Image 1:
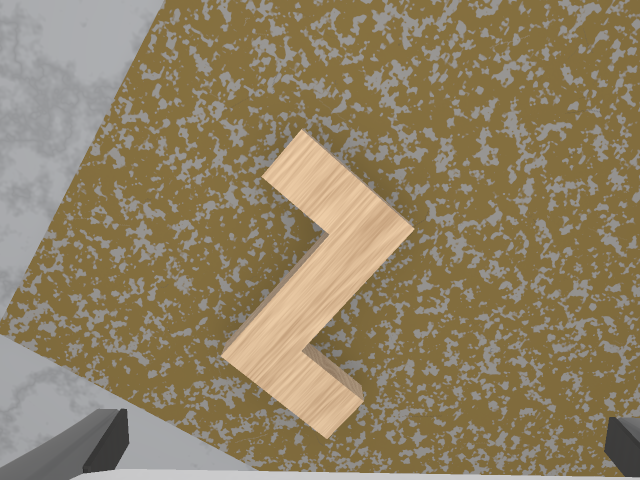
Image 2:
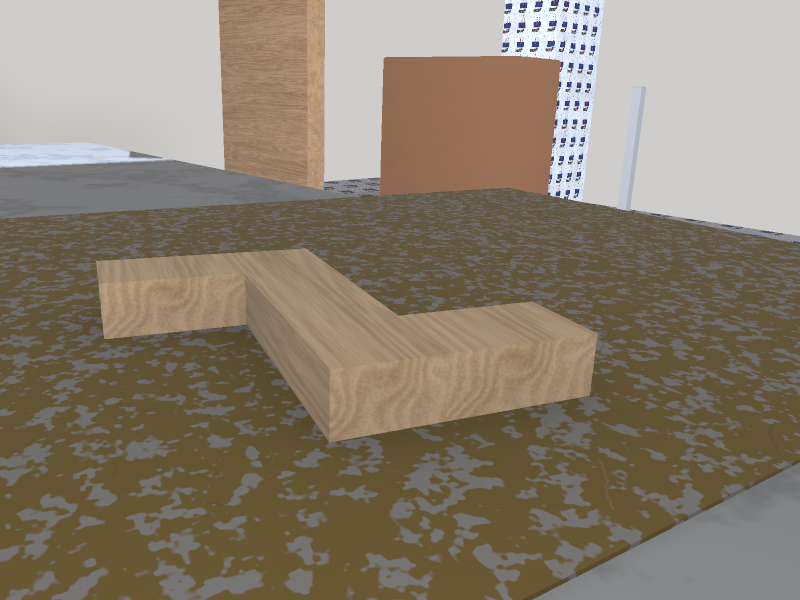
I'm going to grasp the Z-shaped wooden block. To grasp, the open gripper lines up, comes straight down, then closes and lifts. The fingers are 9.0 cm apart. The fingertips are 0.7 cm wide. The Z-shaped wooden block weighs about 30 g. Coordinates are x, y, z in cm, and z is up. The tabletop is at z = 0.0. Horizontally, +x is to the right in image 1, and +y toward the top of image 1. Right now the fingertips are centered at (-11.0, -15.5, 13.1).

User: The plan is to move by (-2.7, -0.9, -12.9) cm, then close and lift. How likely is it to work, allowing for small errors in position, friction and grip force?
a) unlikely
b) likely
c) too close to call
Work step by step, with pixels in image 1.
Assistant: Open fingertips: (168, 273) and (385, 276)
Their height above the table: 0.2 cm
Way in: clear.
The fingers overlap it by 1.2 cm from their tips.
Width at the pads: 3.0 cm
Once gripped, the pads press on it about 15° from head-on.
Weight: about 30 g
Center of mass: (315, 288), 0.5 cm horizontally from the middle of where it's gripped
The pads can hold that.
Answer: b
